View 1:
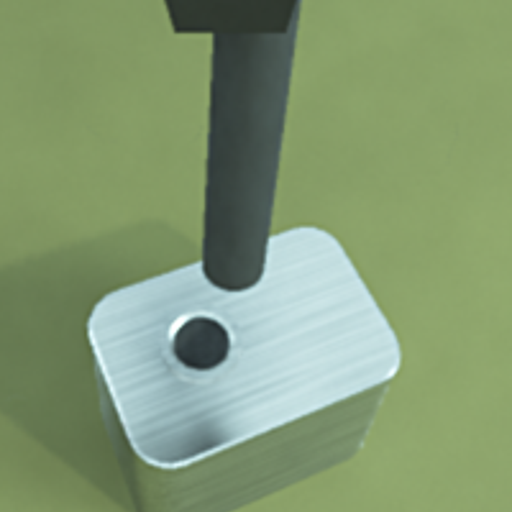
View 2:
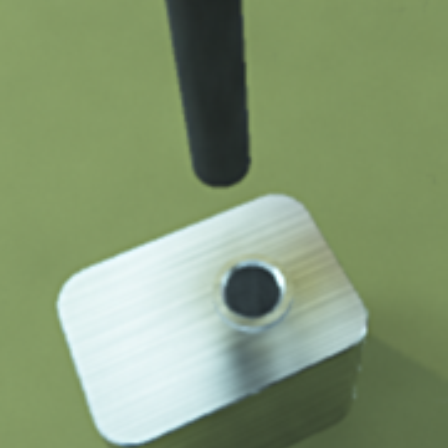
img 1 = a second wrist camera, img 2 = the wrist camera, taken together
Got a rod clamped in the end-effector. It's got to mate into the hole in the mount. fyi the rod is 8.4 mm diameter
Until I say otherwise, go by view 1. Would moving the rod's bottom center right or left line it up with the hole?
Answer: left

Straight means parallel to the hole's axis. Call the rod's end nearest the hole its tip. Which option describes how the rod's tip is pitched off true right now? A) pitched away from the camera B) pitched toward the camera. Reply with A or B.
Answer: B

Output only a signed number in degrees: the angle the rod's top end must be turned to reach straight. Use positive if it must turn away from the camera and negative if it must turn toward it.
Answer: -4.3

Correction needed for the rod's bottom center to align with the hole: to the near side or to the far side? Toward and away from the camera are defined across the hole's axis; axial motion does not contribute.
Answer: far side

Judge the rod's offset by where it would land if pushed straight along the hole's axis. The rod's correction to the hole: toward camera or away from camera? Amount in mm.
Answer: Away from camera, 4.3 mm.
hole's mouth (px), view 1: (201, 340)
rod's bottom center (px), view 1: (233, 265)
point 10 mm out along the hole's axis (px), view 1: (203, 310)
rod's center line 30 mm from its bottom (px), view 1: (248, 100)
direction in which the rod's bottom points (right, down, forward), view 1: [-0.05, 0.69, 0.73]
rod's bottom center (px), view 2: (221, 162)
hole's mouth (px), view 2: (252, 289)
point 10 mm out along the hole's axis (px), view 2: (250, 259)
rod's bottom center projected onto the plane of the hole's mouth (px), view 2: (231, 265)
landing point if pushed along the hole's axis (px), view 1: (222, 366)

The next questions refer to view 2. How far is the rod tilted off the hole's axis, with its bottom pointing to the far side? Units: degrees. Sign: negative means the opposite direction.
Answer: 4.3
